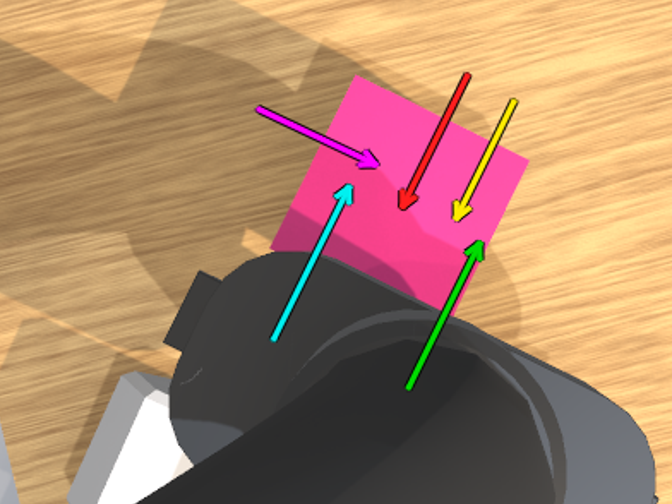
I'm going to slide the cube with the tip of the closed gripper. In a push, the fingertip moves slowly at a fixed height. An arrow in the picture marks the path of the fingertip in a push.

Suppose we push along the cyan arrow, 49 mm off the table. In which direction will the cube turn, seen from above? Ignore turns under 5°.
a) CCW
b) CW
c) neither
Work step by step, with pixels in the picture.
The push goes from (273, 339) to (348, 187).
In the picture, it goes mostly up.
The center of mass is at (399, 207).
The push's line passes left of the center of mass.
Pushing up, left of the center of mass, turns it clockwise.
Answer: b
